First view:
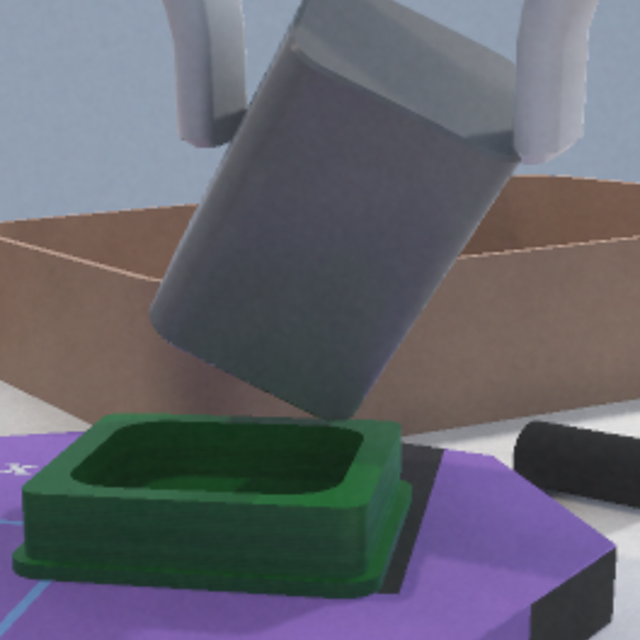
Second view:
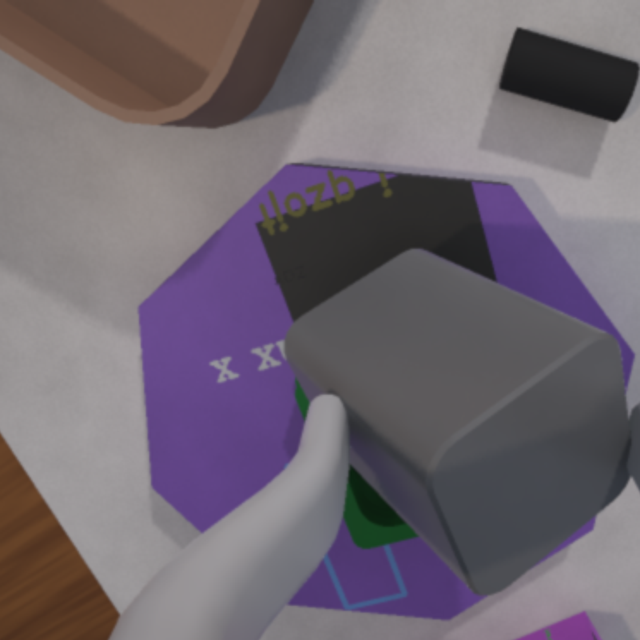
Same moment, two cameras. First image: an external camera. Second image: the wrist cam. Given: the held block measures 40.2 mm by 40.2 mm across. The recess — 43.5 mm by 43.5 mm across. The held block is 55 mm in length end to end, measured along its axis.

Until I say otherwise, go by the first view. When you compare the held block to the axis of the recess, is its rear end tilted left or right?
Right
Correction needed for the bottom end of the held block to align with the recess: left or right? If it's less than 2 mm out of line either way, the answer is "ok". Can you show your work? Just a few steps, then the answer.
Leading end at (263, 326), recess at (221, 454)
Gap along the axis ≈ 15.5 mm
Pushed straight in, it lands at (263, 410)
Its miss has a component of 42.9 px right
Scale that way ≈ 5.78 px/mm
Offset = 42.9 / 5.78 = 7.4 mm
Answer: Left
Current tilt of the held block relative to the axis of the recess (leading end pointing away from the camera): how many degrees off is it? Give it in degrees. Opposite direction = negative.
+24
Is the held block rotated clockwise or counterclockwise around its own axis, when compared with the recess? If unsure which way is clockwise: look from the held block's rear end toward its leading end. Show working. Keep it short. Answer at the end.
Across its leading end, its midline runs from (167, 278) to (359, 373)
Matched to the recess, that would run from (170, 273) to (357, 378)
So it's rolled about 6° counterclockwise
Answer: Counterclockwise
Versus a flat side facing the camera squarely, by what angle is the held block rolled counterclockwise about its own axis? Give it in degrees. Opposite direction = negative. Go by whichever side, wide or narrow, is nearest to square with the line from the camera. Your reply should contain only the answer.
+6
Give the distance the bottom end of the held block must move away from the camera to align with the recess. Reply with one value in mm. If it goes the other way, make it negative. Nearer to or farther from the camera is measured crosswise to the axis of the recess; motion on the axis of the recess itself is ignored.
-31.1
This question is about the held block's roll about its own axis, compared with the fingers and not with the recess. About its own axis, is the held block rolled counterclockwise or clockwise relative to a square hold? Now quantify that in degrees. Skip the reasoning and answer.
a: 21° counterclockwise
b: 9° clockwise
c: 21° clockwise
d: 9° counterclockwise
a
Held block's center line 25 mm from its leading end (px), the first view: (328, 214)
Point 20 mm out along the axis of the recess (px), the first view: (219, 334)
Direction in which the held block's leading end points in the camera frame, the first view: [-0.35, 0.67, 0.65]
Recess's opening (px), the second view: (418, 448)
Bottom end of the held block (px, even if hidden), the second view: (382, 356)
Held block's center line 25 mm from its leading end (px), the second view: (444, 401)
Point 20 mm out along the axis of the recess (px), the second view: (417, 484)
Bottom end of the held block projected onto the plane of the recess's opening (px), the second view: (386, 337)
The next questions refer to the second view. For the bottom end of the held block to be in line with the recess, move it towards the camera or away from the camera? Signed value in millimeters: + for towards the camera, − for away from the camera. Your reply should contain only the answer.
-29.9
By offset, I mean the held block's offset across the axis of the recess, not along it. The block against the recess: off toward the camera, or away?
toward the camera
